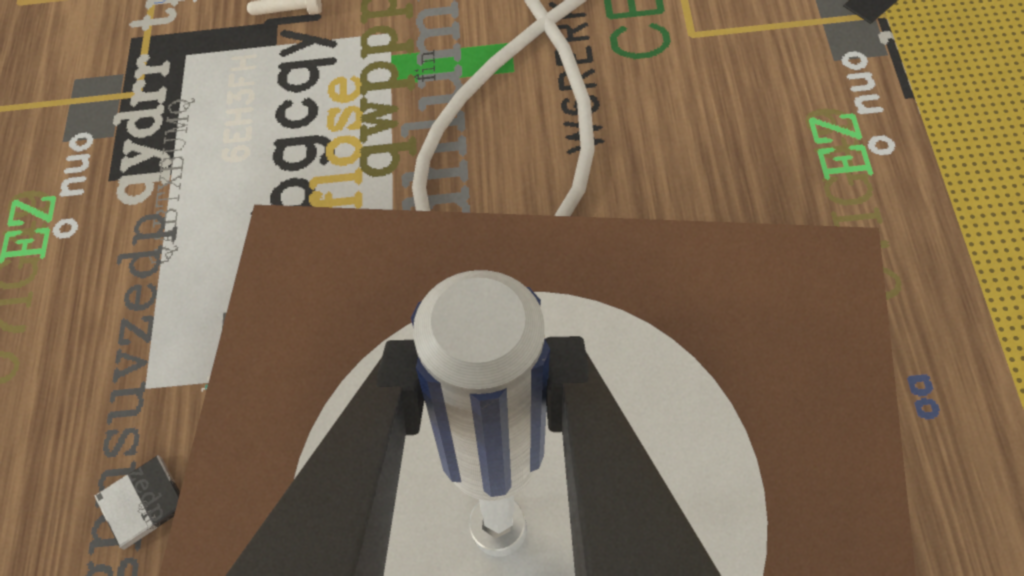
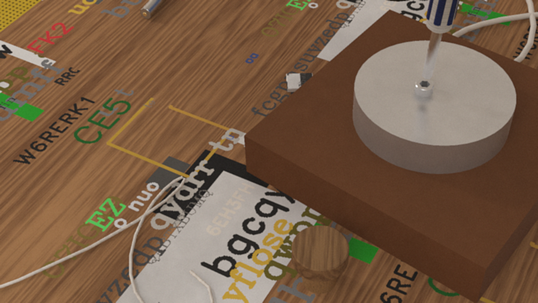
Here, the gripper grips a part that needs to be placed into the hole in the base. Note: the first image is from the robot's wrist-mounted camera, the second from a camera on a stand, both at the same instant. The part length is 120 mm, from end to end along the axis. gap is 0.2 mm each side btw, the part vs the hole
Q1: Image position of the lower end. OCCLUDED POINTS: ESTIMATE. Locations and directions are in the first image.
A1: (498, 517)

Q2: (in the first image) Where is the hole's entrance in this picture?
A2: (496, 521)

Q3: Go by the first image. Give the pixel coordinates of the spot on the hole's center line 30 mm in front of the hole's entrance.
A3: (486, 493)

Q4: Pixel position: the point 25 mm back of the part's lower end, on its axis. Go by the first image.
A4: (495, 491)

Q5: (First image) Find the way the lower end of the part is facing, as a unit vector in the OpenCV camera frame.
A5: [0.01, 0.48, 0.88]

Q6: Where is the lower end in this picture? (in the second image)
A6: (426, 76)

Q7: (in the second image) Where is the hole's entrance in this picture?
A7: (424, 84)

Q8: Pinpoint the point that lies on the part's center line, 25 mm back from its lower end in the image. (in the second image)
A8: (432, 53)

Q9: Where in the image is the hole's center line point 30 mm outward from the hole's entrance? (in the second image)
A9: (428, 56)

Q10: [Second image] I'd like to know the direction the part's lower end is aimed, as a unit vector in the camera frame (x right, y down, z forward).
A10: [-0.03, 0.69, 0.73]

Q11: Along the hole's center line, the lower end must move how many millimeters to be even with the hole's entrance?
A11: 9.8 mm

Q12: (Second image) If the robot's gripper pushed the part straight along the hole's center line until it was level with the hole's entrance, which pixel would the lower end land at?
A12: (425, 85)

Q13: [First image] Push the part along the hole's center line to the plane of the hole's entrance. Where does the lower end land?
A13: (501, 526)

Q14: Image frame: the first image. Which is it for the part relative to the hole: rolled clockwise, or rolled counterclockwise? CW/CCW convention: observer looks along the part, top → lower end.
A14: Counterclockwise

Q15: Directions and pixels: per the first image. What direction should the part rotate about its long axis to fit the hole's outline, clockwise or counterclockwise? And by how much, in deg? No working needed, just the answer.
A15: 6 deg clockwise

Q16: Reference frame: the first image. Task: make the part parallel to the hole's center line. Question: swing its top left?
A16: Yes

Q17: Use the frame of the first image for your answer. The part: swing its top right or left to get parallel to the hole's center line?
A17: Left

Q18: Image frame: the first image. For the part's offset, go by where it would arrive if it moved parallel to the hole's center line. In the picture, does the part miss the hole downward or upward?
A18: It misses downward in the picture.

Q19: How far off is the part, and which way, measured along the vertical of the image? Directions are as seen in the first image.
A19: 1.2 mm toward the bottom

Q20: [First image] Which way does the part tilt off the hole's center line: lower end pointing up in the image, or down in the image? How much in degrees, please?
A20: 1 deg down
